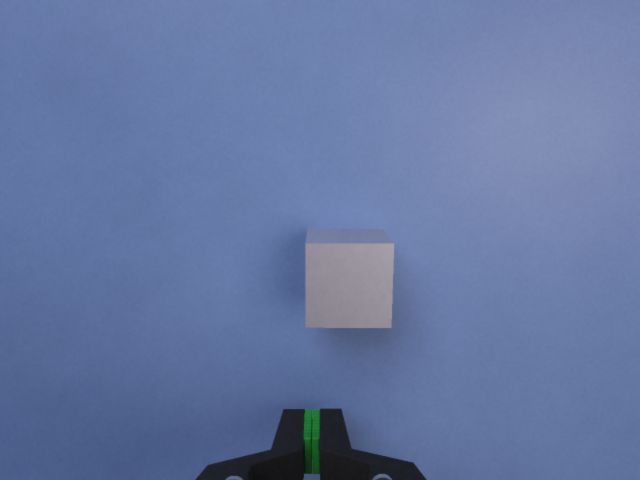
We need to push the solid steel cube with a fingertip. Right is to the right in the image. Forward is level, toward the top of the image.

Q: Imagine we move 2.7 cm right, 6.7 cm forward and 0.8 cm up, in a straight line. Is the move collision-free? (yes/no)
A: no
